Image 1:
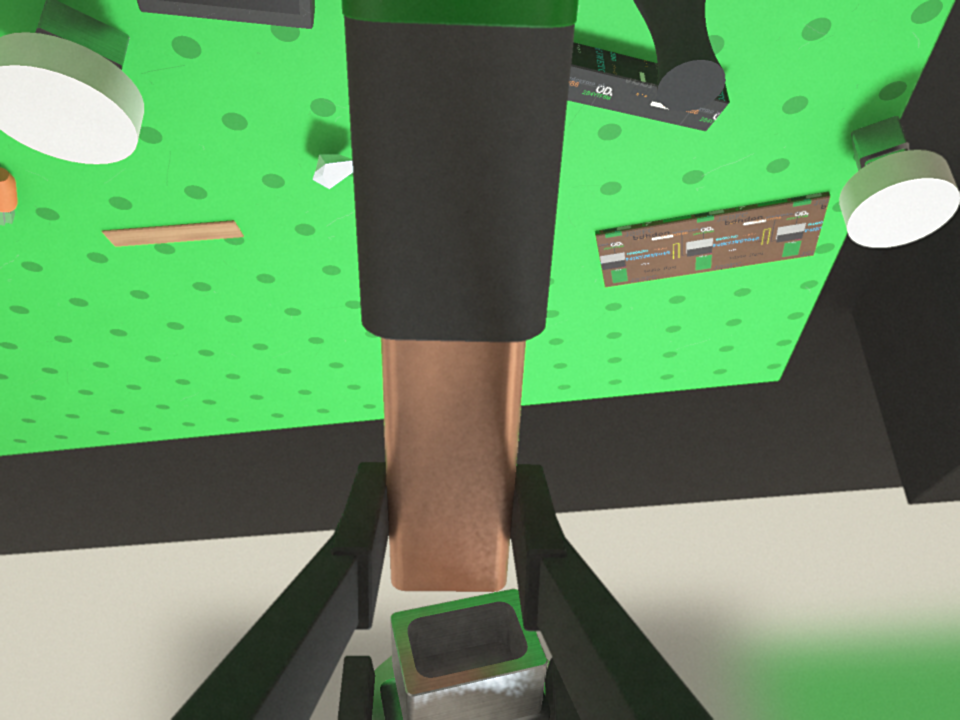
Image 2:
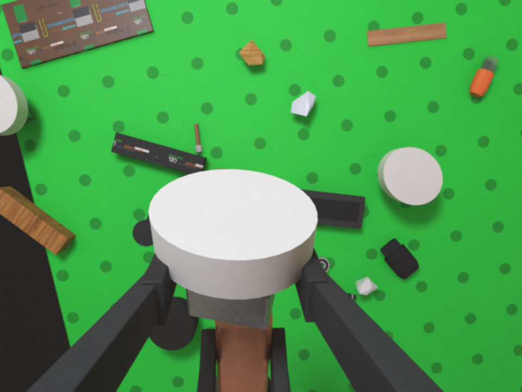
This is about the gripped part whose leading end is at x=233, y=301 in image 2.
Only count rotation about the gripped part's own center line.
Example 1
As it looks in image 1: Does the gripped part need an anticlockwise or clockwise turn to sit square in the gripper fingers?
clockwise

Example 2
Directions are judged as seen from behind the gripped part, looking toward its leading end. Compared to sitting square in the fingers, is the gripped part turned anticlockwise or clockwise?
clockwise

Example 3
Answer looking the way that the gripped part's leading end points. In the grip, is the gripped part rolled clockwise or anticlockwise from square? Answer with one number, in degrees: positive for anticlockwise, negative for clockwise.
-14

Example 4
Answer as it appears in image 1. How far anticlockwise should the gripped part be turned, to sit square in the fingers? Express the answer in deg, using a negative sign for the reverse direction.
-14
